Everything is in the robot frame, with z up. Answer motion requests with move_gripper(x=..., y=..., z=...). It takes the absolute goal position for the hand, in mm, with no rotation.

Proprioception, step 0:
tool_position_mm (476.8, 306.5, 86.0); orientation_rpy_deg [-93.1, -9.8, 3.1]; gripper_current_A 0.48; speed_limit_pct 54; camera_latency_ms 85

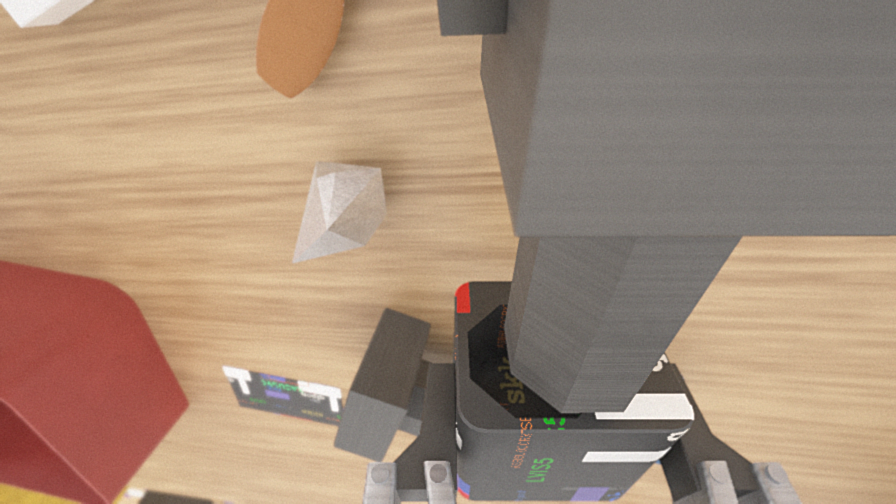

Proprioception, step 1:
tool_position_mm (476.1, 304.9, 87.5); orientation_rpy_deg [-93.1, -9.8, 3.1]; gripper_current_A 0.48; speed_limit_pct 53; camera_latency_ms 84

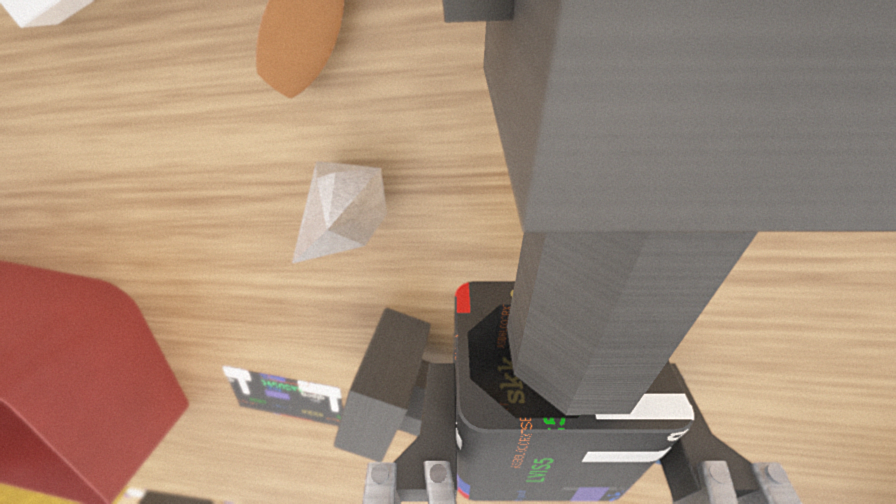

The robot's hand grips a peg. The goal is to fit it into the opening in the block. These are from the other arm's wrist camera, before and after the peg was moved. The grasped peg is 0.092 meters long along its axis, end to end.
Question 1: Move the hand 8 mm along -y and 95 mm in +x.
move_gripper(x=571.1, y=296.9, z=87.5)
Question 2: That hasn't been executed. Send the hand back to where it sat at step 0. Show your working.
Now at (476.1, 304.9, 87.5)
Move by (0.7, 1.6, -1.5)
x: 476.1 + 0.7 = 476.8
y: 304.9 + 1.6 = 306.5
z: 87.5 - 1.5 = 86.0
Answer: move_gripper(x=476.8, y=306.5, z=86.0)
